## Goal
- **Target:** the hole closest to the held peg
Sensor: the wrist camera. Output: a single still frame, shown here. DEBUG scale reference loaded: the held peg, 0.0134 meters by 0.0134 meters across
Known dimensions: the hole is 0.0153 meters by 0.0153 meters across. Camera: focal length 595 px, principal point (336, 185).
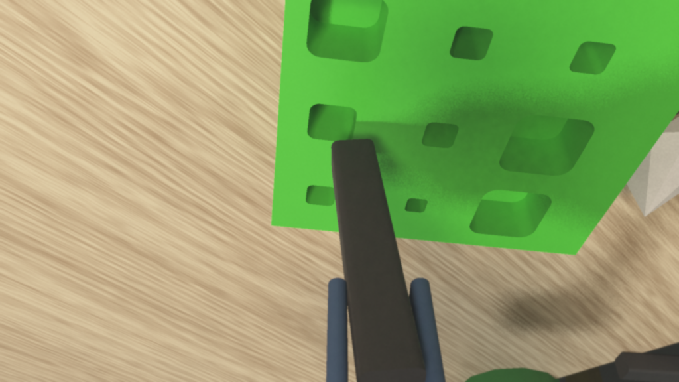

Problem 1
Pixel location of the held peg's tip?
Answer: (352, 157)
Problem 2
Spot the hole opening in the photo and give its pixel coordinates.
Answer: (331, 123)
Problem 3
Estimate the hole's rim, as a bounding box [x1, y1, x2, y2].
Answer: [306, 102, 358, 143]
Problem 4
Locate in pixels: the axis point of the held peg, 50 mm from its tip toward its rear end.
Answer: (372, 272)
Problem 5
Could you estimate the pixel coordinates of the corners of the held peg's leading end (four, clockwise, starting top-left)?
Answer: (330, 140), (374, 138), (373, 173), (331, 175)
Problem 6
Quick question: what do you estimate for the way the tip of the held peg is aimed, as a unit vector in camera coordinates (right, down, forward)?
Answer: [-0.08, -0.61, 0.79]
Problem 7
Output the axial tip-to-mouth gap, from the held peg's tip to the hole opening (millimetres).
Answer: 12.1 mm
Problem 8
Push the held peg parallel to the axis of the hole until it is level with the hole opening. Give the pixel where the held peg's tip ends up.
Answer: (352, 131)
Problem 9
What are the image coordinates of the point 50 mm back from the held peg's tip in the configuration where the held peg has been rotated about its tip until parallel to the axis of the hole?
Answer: (350, 294)
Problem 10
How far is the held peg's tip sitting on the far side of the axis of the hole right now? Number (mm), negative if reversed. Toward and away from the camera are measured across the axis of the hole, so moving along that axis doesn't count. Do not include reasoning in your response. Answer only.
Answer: 3.1
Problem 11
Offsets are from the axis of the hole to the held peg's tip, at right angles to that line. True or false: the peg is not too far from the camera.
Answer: False
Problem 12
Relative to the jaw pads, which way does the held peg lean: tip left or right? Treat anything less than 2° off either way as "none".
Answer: Left
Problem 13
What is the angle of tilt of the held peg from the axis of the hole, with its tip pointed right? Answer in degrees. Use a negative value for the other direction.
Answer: -5.8
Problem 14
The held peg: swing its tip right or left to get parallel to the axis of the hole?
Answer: Right
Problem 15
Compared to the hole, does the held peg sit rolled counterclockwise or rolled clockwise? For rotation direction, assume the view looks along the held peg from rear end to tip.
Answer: Counterclockwise
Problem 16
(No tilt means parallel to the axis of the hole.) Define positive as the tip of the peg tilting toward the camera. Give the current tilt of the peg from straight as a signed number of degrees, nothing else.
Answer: -10.1
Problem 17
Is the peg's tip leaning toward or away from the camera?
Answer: It's leaning away from the camera.
